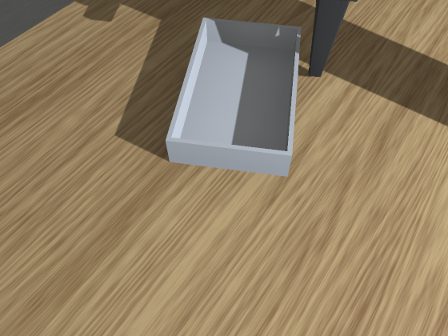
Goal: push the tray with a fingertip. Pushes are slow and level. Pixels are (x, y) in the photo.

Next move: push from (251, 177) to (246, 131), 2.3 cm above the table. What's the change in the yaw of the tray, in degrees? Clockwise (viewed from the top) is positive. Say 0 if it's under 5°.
0
